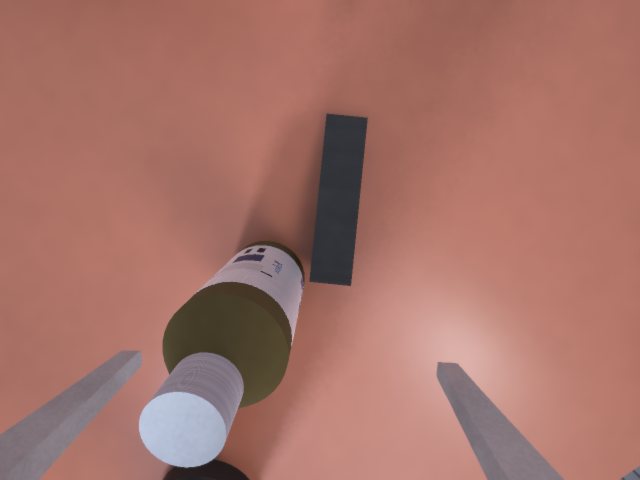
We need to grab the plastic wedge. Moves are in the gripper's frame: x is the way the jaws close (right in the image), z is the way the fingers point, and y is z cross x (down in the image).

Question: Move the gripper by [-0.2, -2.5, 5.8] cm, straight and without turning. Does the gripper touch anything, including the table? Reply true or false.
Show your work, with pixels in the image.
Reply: Path of the gripper's tip: [288, 362] to [299, 237]
Height above the table: 15.3 cm to 9.6 cm
Nothing is in the way.
Answer: false
